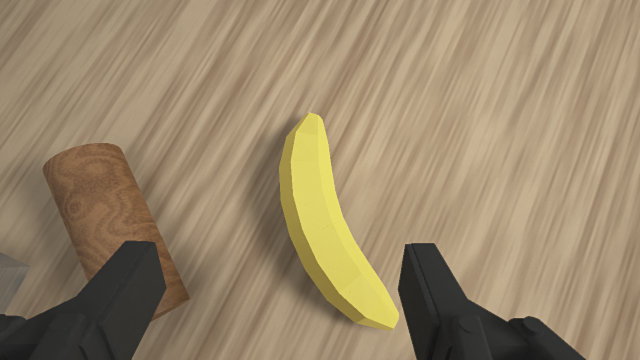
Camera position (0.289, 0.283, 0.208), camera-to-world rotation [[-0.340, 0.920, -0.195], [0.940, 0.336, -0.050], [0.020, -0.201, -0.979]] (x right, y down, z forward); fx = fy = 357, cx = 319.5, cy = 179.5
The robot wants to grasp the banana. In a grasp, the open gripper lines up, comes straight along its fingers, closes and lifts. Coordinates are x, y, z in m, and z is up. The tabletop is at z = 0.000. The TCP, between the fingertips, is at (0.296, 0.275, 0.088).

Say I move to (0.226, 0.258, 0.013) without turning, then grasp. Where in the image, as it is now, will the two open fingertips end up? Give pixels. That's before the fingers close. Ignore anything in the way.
(241, 131) and (377, 133)

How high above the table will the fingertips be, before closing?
0.013 m

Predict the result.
It's held firmly, and lifts cleanly.
